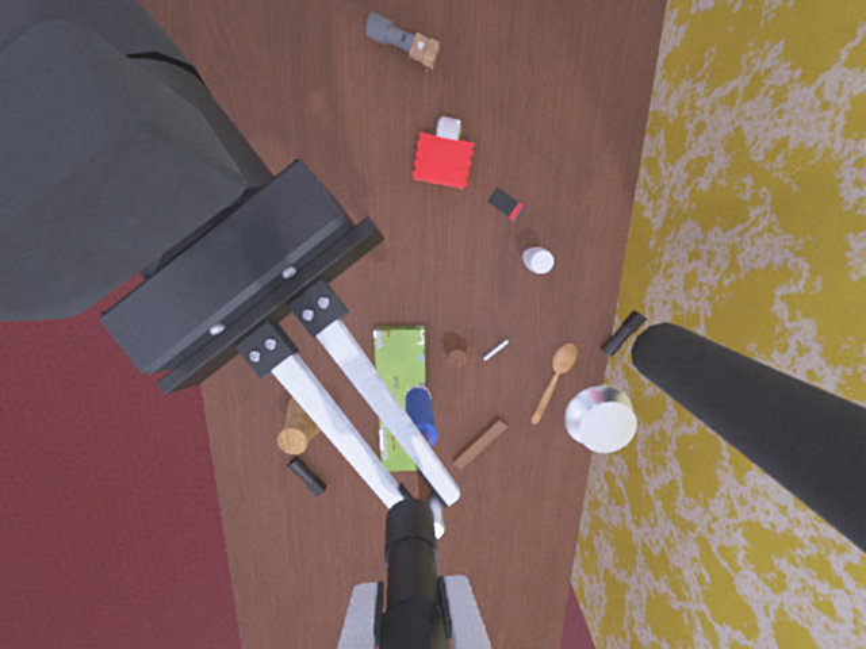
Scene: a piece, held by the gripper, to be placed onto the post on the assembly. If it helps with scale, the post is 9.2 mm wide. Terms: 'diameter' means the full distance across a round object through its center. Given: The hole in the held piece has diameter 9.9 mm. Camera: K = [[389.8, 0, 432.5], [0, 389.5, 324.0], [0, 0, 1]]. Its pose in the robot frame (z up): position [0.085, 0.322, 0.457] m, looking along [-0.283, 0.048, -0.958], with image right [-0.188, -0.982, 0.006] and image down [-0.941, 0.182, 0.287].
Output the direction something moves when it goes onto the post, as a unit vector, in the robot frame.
[-0.03, 0.09, -1.00]
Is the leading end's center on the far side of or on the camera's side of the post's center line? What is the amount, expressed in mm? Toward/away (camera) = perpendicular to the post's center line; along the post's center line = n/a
Camera's side, 7 mm
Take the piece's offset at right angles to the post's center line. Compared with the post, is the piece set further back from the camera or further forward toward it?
Further forward
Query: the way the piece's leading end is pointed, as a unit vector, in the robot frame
[-0.03, 0.09, -1.00]
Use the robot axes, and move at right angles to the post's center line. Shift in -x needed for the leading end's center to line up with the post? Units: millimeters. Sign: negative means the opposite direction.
8
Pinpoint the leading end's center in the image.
(410, 518)
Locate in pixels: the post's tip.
(432, 531)
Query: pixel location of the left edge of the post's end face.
(423, 532)
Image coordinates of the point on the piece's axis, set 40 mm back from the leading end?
(414, 624)
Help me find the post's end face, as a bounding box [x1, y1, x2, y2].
[423, 523, 442, 539]
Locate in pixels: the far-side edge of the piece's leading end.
(411, 538)
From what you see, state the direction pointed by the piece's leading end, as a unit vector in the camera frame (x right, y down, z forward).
[-0.09, -0.24, 0.97]
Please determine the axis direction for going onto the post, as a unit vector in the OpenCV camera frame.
[-0.09, -0.24, 0.97]
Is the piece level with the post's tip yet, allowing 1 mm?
Yes
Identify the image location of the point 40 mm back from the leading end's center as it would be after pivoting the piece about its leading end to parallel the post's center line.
(414, 624)
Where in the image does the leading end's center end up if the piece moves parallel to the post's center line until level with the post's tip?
(410, 518)
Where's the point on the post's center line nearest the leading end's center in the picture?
(432, 531)
